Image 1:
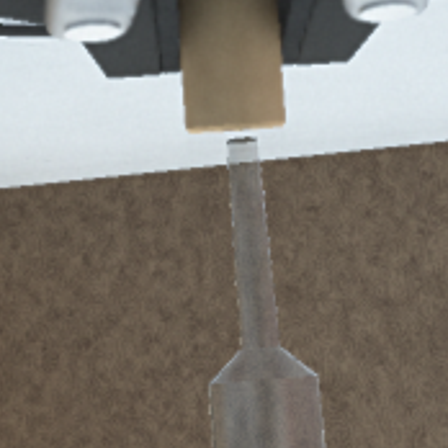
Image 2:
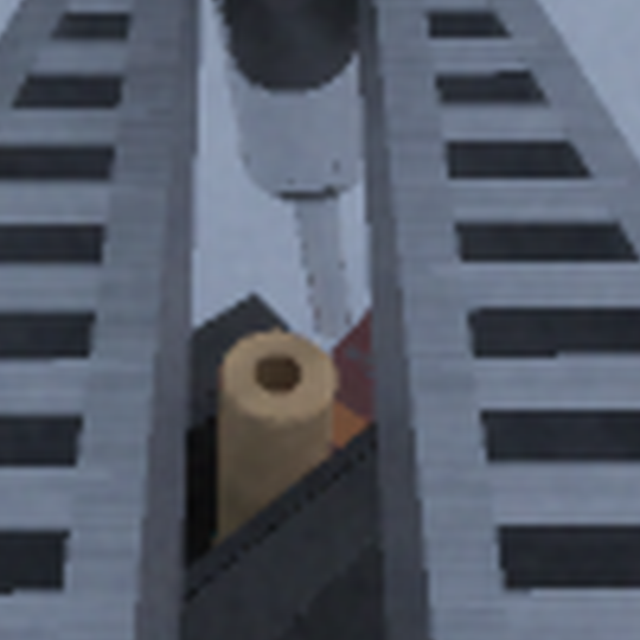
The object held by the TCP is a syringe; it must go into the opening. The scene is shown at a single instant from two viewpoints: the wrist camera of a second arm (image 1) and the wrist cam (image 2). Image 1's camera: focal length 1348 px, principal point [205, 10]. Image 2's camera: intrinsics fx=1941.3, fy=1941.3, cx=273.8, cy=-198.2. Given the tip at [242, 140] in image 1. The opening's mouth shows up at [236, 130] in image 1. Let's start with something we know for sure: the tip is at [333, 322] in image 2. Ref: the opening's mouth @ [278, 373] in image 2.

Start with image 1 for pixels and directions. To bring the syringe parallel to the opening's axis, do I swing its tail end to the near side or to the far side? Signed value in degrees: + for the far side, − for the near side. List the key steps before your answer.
If it were straight, the syringe would be seen about 89° from end-on
It's seen about 79° from end-on
Its tail end leans 89 - 79 = 10° to the near side, so its tip points to the far side
=> 10
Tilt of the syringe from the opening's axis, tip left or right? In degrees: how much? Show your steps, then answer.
Tip at [242, 140]
20 mm back along its center line: [260, 344]
If it were straight, that would be at [256, 342]
The difference has a component of 3.1 px right
At about 10.24 px/mm, that's 3.1 / 10.24 = 0.3 mm
Its tail end leans asin(0.3 / 20) = 1° that way, so its tip points left
=> 1° left
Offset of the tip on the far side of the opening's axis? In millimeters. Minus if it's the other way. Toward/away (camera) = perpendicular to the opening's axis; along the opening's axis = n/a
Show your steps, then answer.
Image 1: tip at [242, 140], opening at [236, 130]
Image 2: tip at [333, 322], opening at [278, 373]
Let g be the gap along the axis, d the offset away from image 1's camera, and s the offset to the right in image 1
s ≈ 0.5 mm
In image 1 it looks 1.0 mm out along the axis: 1.0 g + 0.02 d = 1.0
In image 2 it looks 4.5 mm across the axis (right is positive): 0.72 d - 0.69 s = 4.5
Solving: g = 0.9 mm, d = 6.7 mm
=> 6.7
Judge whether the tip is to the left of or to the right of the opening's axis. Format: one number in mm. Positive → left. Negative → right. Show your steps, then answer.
Tip at [242, 140], opening at [236, 130]
Gap along the axis ≈ 0.9 mm
Pushed straight in, it lands at [241, 131]
Its miss has a component of 5.3 px right
Scale that way ≈ 10.19 px/mm
Offset = 5.3 / 10.19 = 0.5 mm
=> -0.5
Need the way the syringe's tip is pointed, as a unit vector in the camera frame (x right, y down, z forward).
[-0.08, -0.96, 0.28]
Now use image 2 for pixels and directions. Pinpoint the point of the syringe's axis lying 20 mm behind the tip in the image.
[312, 175]
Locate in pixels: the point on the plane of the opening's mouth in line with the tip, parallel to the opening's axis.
[333, 329]
